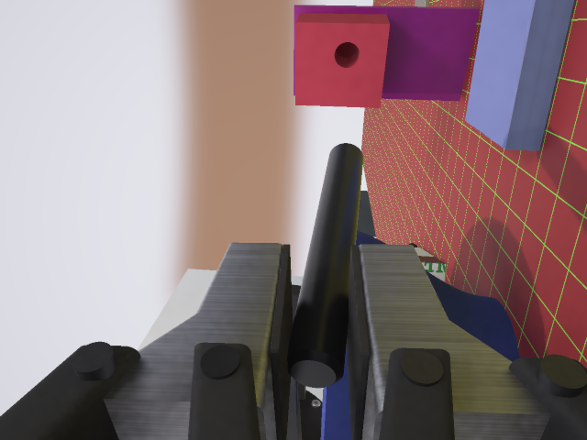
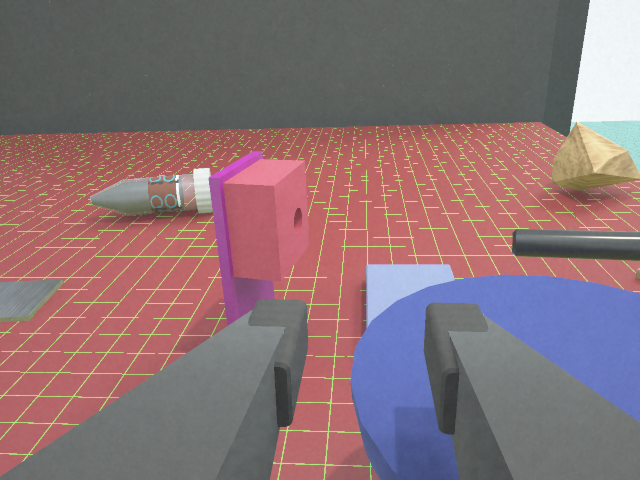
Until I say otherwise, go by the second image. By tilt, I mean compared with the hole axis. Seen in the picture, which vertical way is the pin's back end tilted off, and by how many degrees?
Up, 3°
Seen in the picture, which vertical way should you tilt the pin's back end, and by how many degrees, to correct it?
Down, 3°
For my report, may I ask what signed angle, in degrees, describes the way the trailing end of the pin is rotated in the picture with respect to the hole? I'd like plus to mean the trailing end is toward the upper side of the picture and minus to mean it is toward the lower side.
+3°
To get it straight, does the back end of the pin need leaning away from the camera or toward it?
Away from the camera
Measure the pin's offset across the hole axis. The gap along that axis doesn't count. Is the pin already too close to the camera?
Yes
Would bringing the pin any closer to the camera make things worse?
Yes
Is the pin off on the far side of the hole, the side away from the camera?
No
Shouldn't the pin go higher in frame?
Yes
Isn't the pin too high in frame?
No
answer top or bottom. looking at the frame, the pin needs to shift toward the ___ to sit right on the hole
top
